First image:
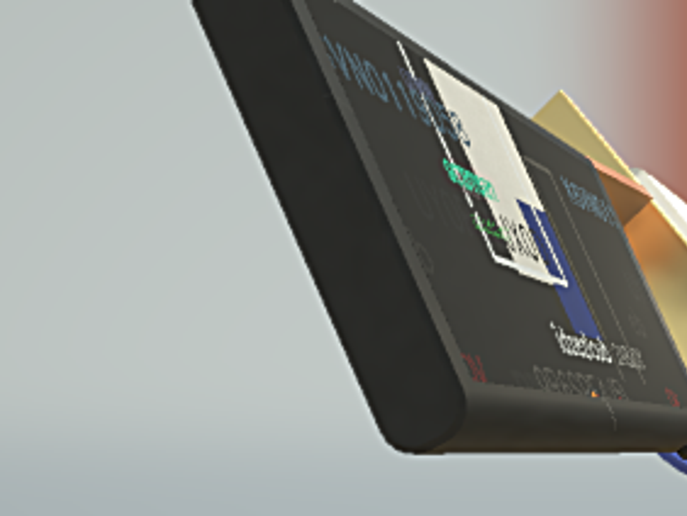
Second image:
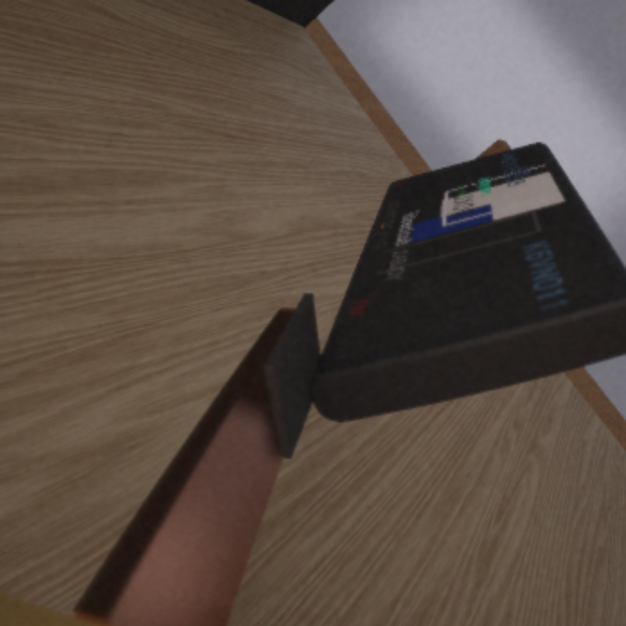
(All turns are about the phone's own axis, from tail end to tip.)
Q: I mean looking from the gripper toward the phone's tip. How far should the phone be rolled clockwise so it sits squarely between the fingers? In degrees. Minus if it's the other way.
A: 15

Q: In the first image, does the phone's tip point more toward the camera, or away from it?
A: toward
